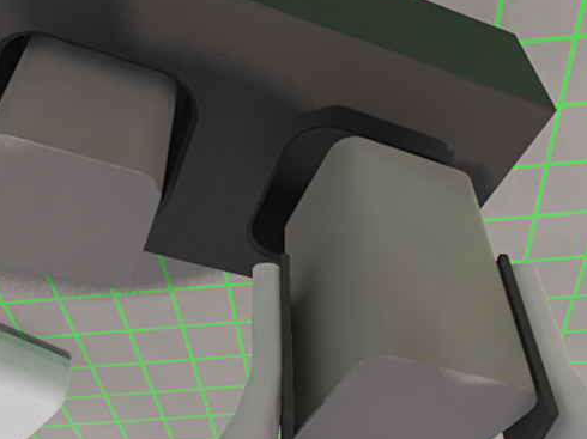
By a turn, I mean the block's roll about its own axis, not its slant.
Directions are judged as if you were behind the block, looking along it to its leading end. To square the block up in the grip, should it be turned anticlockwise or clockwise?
anticlockwise
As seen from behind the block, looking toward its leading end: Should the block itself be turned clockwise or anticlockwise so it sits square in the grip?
anticlockwise
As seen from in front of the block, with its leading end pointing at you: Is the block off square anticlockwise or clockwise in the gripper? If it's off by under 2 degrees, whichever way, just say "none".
anticlockwise
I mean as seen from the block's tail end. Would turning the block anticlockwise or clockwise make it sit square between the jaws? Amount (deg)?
anticlockwise, 22 degrees
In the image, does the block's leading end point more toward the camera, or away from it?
away
